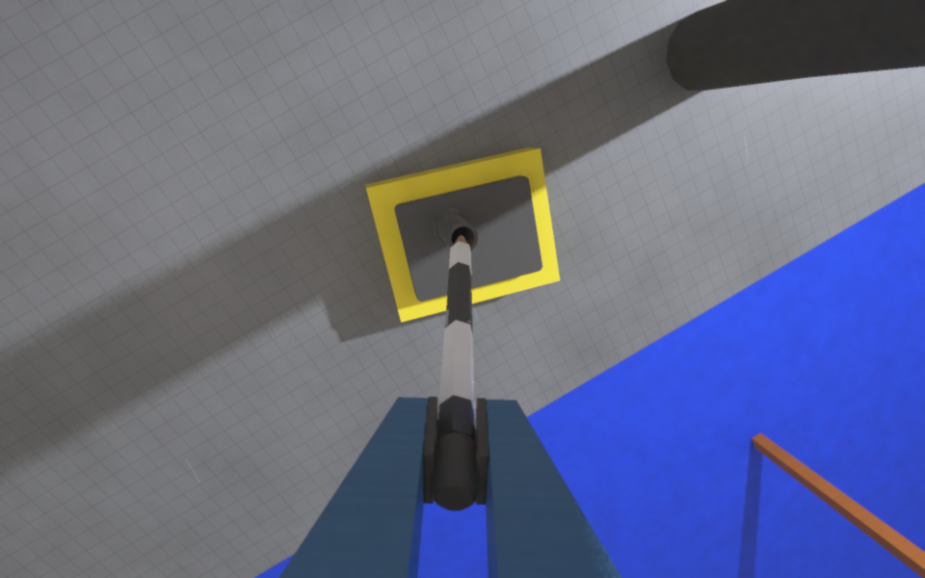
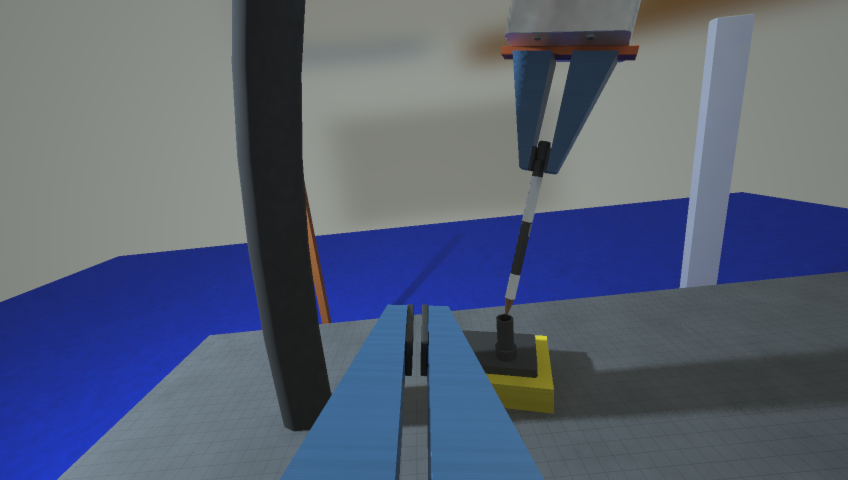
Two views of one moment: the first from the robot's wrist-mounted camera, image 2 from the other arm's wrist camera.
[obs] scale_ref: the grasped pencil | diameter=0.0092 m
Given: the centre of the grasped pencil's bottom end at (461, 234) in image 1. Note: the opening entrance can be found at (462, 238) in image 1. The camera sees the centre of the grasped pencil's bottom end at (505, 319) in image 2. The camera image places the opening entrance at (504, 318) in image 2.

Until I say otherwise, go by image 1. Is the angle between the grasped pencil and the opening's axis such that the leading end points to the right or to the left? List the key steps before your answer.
Leading end at (461, 234)
50 mm back along its center line: (460, 282)
If it were straight, that would be at (487, 258)
The difference has a component of 26.1 px to the left
At about 2.68 px/mm, that's 26.1 / 2.68 = 9.7 mm
Its tail end leans asin(9.7 / 50) = 11° that way, so its leading end points to the right
Answer: Right

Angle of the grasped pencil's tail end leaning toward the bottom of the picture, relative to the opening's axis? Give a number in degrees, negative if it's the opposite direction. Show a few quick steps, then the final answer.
Leading end at (461, 234)
50 mm back along its center line: (460, 282)
If it were straight, that would be at (487, 258)
The difference has a component of 24.2 px toward the bottom of the picture
At about 2.65 px/mm, that's 24.2 / 2.65 = 9.1 mm
Its tail end leans asin(9.1 / 50) = 10° that way, so its leading end points toward the top of the picture
Answer: 10

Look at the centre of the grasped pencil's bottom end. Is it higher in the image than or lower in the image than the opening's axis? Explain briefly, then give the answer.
Leading end at (461, 234), opening at (462, 238)
Gap along the axis ≈ 0.3 mm
Pushed straight in, it lands at (461, 234)
Its miss has a component of 3.8 px toward the top of the picture
Scale that way ≈ 2.17 px/mm
Offset = 3.8 / 2.17 = 1.8 mm
Answer: Higher
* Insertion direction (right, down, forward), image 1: [-0.19, -0.28, 0.94]
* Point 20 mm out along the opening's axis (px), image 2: (503, 296)
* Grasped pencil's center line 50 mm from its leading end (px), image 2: (517, 262)
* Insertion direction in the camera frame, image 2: [0.10, 0.96, 0.27]
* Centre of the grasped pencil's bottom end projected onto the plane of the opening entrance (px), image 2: (505, 319)
